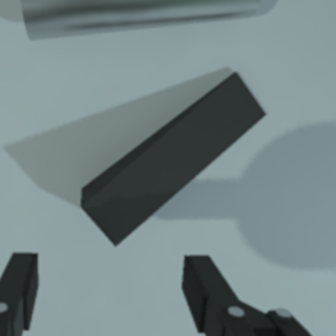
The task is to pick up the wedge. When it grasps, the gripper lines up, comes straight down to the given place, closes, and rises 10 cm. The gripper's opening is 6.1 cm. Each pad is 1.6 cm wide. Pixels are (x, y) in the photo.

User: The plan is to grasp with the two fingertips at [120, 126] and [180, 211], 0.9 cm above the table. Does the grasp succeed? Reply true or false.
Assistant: true
